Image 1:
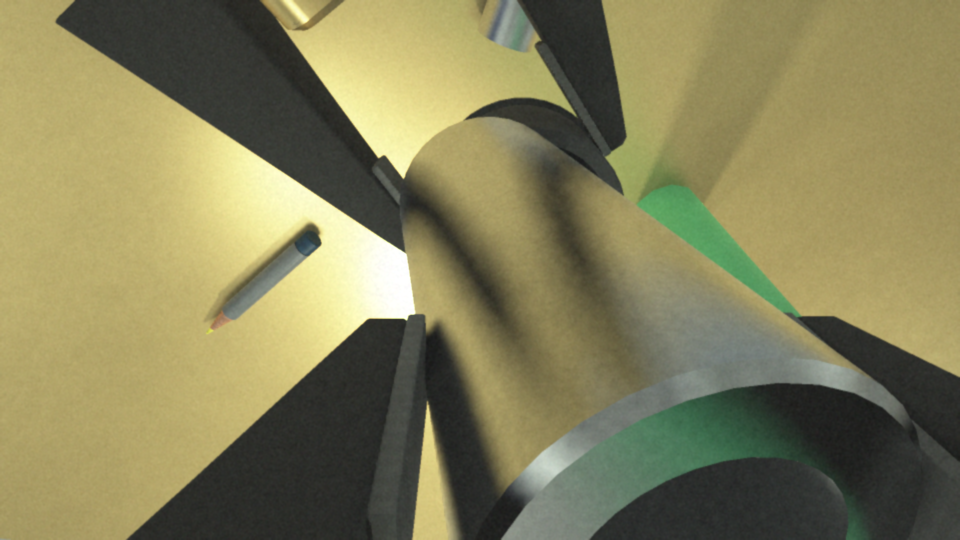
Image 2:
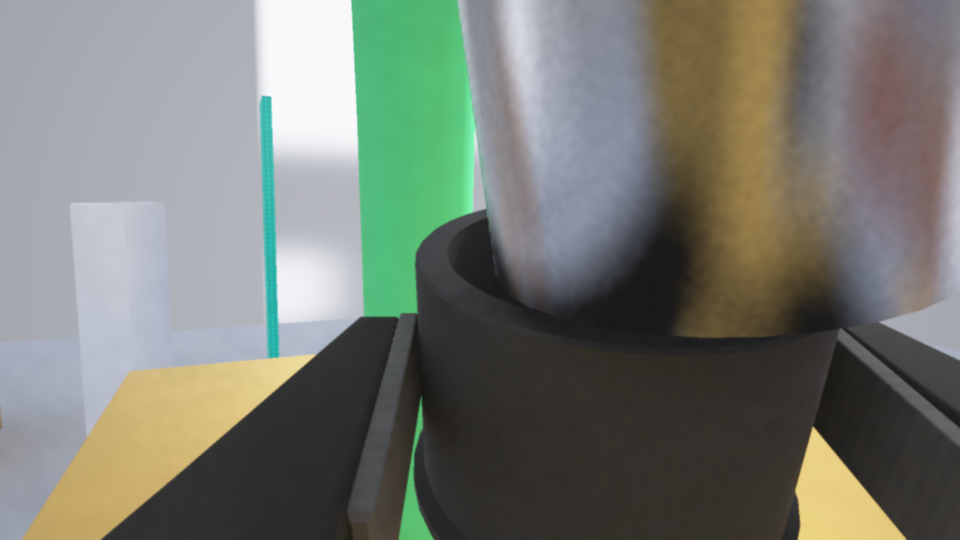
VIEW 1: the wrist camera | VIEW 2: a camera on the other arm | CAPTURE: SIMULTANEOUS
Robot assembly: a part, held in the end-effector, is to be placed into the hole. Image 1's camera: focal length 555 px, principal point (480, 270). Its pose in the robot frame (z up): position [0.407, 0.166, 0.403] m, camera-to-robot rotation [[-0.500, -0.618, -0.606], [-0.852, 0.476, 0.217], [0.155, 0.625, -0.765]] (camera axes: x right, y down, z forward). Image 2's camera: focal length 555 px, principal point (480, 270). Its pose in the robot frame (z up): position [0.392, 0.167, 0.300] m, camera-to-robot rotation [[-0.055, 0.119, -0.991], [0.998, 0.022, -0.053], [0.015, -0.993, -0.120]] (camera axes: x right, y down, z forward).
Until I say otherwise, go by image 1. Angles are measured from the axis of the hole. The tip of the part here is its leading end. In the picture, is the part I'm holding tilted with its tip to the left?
Yes
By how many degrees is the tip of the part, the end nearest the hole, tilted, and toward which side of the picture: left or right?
9° to the left
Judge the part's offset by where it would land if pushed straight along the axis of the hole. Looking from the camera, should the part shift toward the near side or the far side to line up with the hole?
Far side
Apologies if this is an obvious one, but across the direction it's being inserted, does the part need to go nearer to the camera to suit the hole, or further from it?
further
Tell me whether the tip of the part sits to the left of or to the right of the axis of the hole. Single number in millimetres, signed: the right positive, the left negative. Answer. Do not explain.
-9.5
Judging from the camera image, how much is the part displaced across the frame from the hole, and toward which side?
9.5 mm toward the left
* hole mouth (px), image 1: (529, 224)
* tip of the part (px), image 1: (485, 204)
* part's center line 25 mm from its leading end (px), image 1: (510, 245)
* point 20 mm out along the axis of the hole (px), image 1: (539, 259)
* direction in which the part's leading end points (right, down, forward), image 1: [-0.18, -0.42, 0.89]
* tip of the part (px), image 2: (701, 246)
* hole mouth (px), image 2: (615, 249)
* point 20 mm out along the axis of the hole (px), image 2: (632, 68)
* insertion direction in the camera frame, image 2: [0.00, 0.93, 0.38]
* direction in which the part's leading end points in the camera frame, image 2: [0.14, 0.94, 0.30]
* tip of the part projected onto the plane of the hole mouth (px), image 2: (694, 290)
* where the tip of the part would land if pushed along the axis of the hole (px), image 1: (485, 197)
